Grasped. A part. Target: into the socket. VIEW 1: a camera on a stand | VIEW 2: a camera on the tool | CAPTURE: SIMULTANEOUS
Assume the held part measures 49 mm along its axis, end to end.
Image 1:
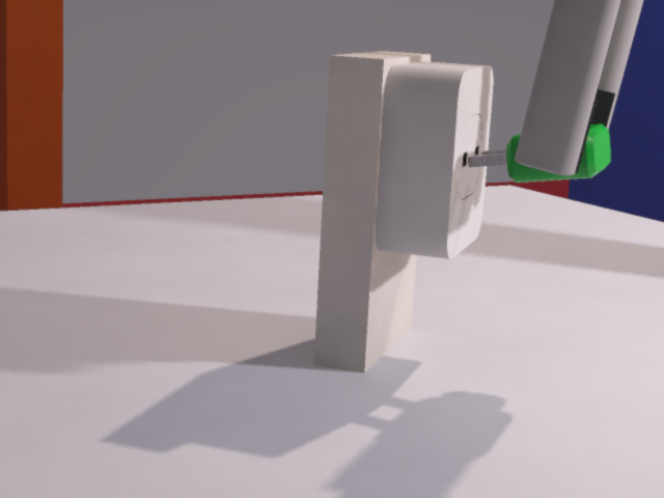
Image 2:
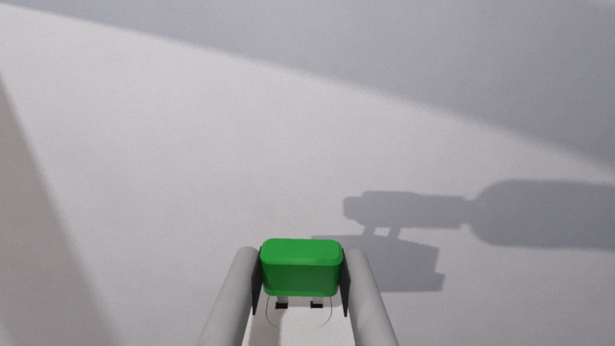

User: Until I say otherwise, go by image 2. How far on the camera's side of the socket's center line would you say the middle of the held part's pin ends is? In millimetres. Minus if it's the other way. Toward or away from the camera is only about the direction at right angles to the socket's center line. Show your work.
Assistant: Image 2: tip at (300, 300), socket at (299, 304)
Image 1: tip at (477, 158), socket at (470, 156)
Let g be the gap along the axis, d the offset away from image 2's camera, and s the offset to the right in image 2
s ≈ 0.8 mm
In image 2 it looks 2.2 mm out along the axis: 0.65 g + 0.76 d = 2.2
In image 1 it looks 2.5 mm out along the axis: 0.98 g + 0.04 d - 0.2 s = 2.5
Solving: g = 2.7 mm, d = 0.6 mm
So: -0.6
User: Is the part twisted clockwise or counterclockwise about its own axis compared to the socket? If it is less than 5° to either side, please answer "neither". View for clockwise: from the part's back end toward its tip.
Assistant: neither
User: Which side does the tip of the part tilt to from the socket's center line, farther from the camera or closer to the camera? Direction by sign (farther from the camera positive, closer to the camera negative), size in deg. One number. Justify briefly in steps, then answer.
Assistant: If it were straight, the part would be seen about 41° from end-on
It's seen about 31° from end-on
Its back end leans 41 - 31 = 10° closer to the camera, so its tip points farther from the camera
So: +10
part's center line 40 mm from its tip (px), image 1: (578, 151)
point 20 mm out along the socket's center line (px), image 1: (521, 161)
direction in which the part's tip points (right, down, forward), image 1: [-0.92, 0.04, 0.38]
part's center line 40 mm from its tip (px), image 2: (301, 259)
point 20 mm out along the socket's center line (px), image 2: (298, 280)
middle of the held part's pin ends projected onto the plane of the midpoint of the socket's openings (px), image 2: (300, 303)
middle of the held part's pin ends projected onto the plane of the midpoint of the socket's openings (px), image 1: (470, 158)
